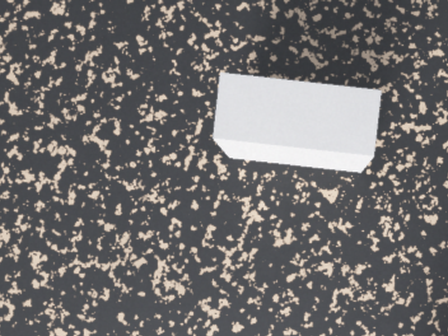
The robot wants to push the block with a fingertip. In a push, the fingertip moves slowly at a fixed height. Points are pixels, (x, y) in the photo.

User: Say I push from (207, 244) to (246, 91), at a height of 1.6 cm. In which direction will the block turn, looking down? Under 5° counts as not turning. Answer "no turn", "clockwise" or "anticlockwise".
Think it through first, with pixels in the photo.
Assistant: In the photo, it goes mostly up.
The center of mass is at (297, 127).
The push's line passes left of the center of mass.
Pushing up, left of the center of mass, turns it clockwise.
Answer: clockwise
